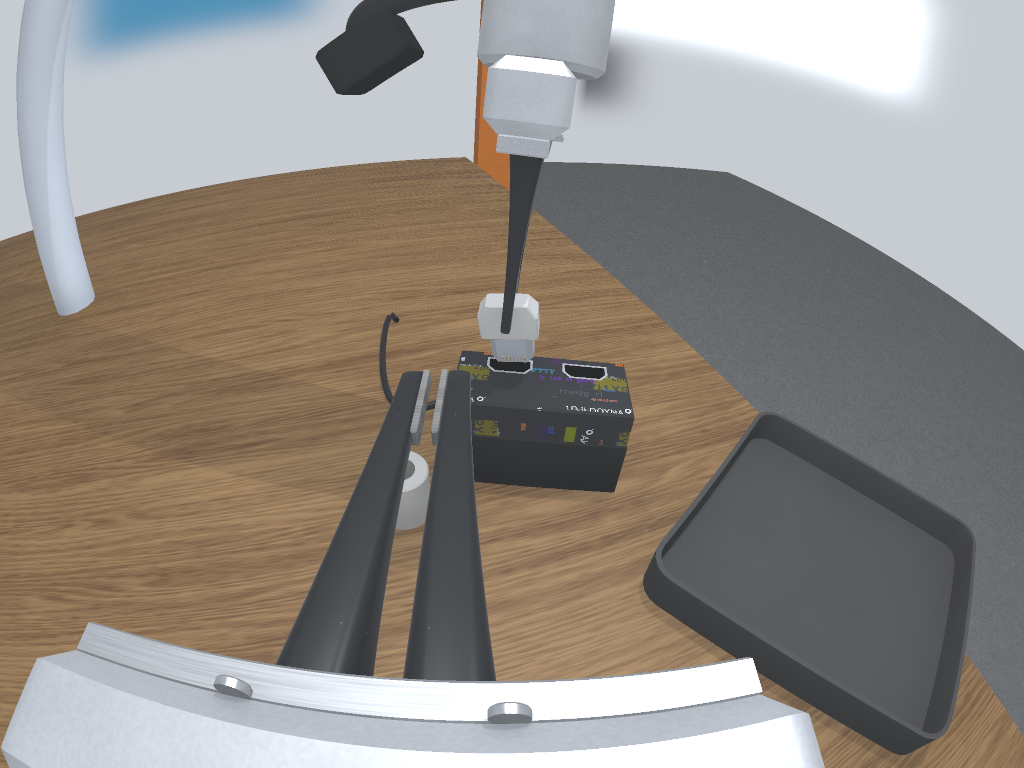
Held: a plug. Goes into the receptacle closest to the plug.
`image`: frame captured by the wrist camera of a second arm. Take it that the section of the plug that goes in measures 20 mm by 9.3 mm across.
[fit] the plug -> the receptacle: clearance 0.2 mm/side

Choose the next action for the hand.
Tilt the plug's rear end 7.3° to the right and 16.0° further from the camera, pivoting on its leading end. Twist it 2.3° anticlockwise, as seen from its rear end. Move the plug 1.4 mm to the left. Then push it straight in.

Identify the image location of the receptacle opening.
(509, 365)

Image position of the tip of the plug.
(513, 354)

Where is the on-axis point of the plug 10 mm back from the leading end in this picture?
(511, 341)

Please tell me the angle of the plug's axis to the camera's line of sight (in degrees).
40.9

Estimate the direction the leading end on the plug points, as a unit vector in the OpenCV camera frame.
[0.08, 0.61, 0.79]

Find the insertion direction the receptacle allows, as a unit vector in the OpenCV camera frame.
[-0.06, 0.80, 0.60]

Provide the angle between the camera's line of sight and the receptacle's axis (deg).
55.1

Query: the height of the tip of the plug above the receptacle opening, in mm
6.5

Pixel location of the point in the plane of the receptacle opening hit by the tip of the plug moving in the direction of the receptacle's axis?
(512, 365)

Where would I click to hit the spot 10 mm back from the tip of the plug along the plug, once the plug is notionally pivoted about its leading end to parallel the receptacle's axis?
(514, 337)
